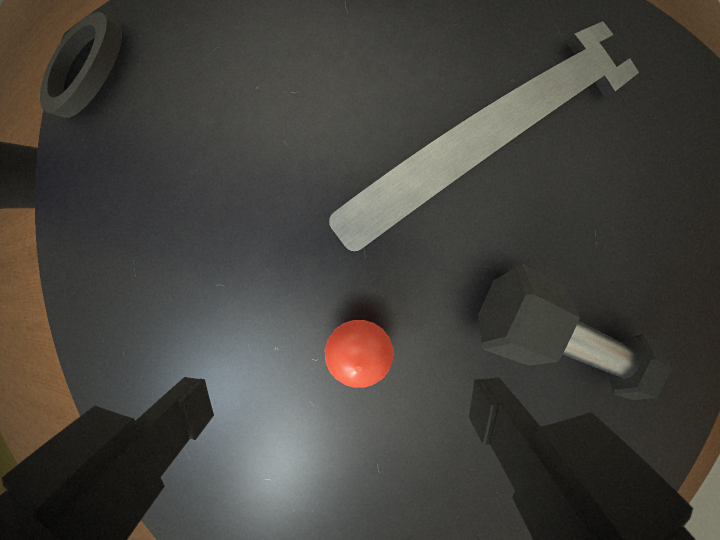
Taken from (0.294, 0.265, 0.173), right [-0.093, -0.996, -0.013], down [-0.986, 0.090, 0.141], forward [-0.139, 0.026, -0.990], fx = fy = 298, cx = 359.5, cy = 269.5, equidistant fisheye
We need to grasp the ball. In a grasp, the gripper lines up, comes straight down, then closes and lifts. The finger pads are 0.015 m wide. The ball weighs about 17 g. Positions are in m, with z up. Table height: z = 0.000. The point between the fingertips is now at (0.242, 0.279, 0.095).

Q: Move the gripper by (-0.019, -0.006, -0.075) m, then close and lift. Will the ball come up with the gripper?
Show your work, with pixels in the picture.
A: Open fingertips: (286, 358) and (437, 355)
Their height above the table: 0.021 m
Way in: clear.
The fingers overlap it by 0.017 m from their tips.
Width at the pads: 0.037 m
Once gripped, the pads press on it about 10° from head-on.
Weight: about 17 g
Center of mass: (359, 353), 0.002 m horizontally from the middle of where it's gripped
The pads can hold that.
Answer: Yes

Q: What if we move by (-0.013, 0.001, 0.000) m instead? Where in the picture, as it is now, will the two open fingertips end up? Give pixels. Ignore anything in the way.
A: (219, 428) and (466, 431)

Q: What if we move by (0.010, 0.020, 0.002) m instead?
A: (154, 369) and (407, 382)

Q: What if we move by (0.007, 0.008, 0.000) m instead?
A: (186, 379) and (447, 385)

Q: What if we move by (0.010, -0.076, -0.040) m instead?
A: (420, 319) and (580, 307)

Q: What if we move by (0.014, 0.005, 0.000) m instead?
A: (186, 360) and (456, 363)

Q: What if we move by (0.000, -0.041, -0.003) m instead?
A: (330, 393) and (568, 370)
